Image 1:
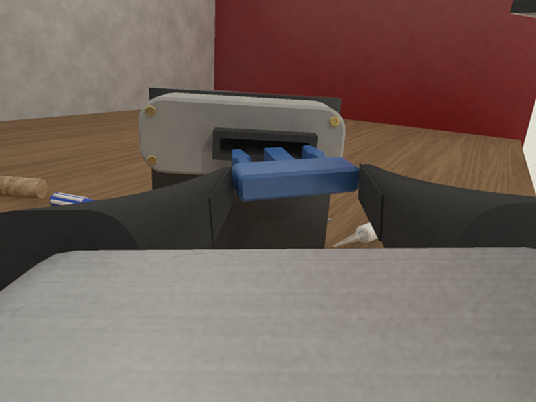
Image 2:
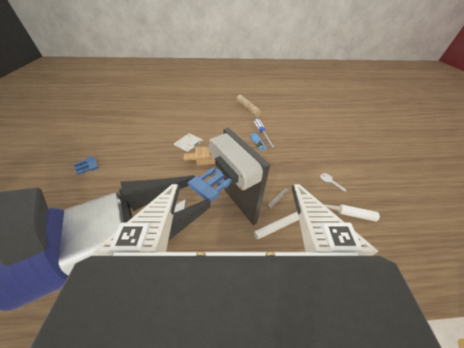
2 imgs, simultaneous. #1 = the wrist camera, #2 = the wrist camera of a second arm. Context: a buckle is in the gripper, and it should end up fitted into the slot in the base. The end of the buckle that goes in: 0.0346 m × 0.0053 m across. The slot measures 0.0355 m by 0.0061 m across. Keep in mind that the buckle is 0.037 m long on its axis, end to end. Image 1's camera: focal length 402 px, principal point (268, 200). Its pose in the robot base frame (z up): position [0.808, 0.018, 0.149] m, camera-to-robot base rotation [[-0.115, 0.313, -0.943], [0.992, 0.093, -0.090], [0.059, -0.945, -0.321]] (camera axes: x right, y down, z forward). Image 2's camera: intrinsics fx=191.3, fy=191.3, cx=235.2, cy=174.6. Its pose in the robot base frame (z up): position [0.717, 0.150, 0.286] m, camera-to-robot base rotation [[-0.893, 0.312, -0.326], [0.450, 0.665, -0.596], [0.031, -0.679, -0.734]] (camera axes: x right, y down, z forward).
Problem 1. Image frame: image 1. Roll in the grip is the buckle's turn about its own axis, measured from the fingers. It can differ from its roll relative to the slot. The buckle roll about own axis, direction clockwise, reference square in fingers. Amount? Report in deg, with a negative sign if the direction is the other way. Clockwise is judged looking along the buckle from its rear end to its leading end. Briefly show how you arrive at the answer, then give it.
Across its leading end, its midline runs from (232, 156) to (310, 151)
Square in the fingers, that would run from (232, 158) to (310, 150)
So it's rolled about 2° clockwise
Final answer: 2
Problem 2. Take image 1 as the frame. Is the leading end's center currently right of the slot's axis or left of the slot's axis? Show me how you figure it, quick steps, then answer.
Leading end at (272, 154), slot at (264, 148)
Gap along the axis ≈ 3.5 mm
Pushed straight in, it lands at (272, 152)
Its miss has a component of 7.4 px right
Scale that way ≈ 2.54 px/mm
Offset = 7.4 / 2.54 = 2.9 mm
Final answer: right
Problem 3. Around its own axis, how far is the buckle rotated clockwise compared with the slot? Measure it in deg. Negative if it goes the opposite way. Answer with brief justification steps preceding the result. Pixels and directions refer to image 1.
Across its leading end, its midline runs from (232, 156) to (310, 151)
Matched to the slot, that would run from (232, 154) to (310, 154)
So it's rolled about 4° counterclockwise
Final answer: -4
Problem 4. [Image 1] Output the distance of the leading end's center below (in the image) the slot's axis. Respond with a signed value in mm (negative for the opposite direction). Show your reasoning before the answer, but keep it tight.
Leading end at (272, 154), slot at (264, 148)
Gap along the axis ≈ 3.5 mm
Pushed straight in, it lands at (272, 152)
Its miss has a component of 4.2 px down in the image
Scale that way ≈ 2.51 px/mm
Offset = 4.2 / 2.51 = 1.7 mm
Final answer: 1.7
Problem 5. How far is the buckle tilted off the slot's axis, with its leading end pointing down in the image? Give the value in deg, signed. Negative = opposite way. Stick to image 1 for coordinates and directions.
-2
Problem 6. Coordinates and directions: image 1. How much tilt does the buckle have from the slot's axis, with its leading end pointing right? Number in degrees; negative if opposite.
-12
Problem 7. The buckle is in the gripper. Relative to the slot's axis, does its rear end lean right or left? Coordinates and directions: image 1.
right
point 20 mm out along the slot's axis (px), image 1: (265, 159)
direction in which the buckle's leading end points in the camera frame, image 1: [-0.23, -0.35, 0.91]
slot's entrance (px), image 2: (223, 171)
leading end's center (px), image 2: (222, 174)
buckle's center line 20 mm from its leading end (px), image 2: (209, 183)
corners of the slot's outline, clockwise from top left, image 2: (215, 160), (231, 178), (231, 182), (216, 164)
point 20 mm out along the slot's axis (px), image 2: (209, 177)
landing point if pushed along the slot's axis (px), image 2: (224, 173)
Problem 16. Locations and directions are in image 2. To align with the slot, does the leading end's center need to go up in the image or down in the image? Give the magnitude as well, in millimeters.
3.3 mm up
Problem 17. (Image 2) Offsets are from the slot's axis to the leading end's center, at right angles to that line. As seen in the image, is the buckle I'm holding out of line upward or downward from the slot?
downward
